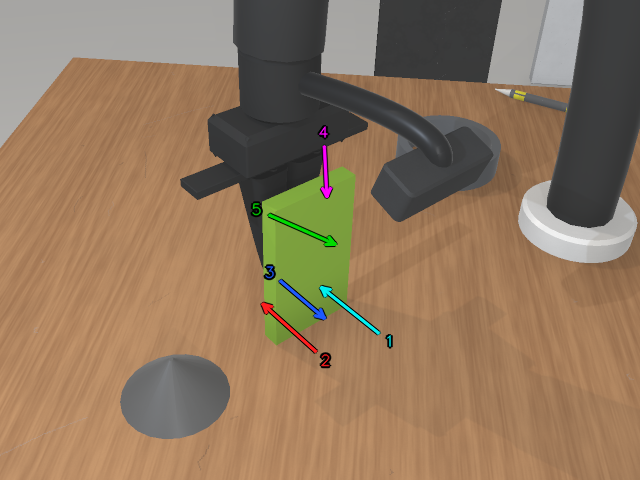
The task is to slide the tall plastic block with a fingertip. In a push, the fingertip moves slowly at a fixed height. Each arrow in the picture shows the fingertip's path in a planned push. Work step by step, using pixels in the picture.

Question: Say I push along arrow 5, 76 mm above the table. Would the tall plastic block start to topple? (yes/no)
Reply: Center of mass: (308, 258)
Path: (269, 215) to (334, 244)
The push is 76 mm up, and the edge of the base is 7 mm past the center of mass.
Tipping takes table friction over about 0.1, and most tables have more.
Answer: yes
